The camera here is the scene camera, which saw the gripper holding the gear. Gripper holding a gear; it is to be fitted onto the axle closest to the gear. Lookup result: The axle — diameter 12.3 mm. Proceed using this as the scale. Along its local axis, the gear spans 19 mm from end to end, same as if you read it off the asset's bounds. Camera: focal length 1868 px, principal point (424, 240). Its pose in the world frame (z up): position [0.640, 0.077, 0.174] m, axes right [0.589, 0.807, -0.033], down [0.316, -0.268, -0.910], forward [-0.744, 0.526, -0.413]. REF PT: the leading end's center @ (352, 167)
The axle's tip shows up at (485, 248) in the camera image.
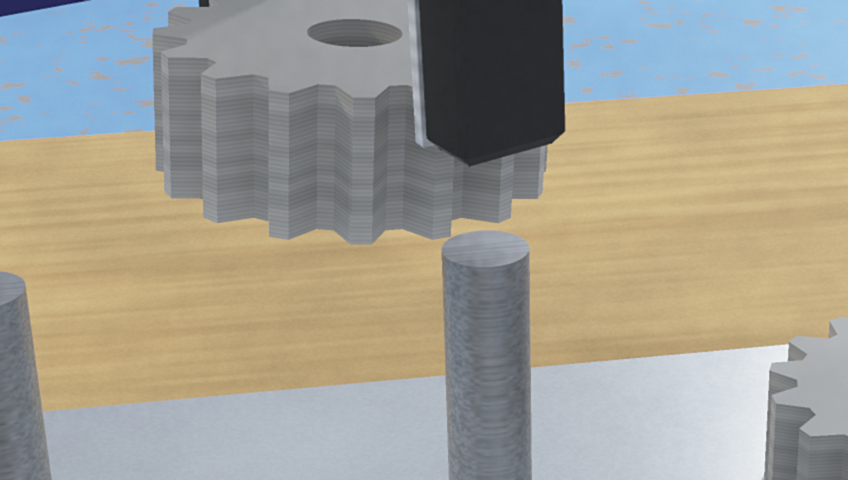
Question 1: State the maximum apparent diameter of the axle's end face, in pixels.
88 px
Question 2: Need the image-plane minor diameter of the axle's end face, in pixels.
37 px
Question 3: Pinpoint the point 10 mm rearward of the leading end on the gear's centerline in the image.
(353, 97)
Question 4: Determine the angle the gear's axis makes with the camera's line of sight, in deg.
69°
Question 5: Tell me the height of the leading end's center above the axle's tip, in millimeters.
13.5 mm
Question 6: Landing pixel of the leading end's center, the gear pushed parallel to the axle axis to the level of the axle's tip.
(356, 257)
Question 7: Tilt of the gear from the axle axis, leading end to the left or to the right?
left
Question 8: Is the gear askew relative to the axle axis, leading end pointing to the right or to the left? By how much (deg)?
left, 4°
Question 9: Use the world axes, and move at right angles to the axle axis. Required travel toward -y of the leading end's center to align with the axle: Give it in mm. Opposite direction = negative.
-15.5
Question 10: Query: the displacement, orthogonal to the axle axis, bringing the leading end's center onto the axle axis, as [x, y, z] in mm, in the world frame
[9.0, 15.5, 0.0]
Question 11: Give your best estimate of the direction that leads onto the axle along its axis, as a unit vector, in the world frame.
[0.00, 0.00, -1.00]
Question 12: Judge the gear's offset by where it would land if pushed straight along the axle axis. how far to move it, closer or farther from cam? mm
farther, 1.5 mm
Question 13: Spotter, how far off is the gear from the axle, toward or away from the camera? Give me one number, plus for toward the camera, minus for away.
+1.5 mm
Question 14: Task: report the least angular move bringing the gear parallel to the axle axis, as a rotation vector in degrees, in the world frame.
[4, -1, 0]
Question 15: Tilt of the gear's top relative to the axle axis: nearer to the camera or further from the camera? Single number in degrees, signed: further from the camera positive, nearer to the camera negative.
+1
